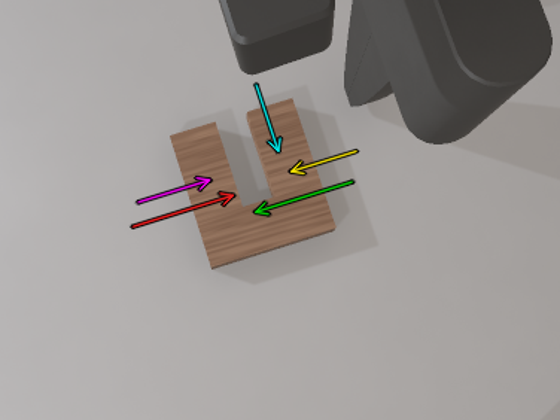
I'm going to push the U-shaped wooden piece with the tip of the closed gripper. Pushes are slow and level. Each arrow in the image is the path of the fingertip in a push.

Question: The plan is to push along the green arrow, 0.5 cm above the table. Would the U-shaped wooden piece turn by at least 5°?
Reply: Yes
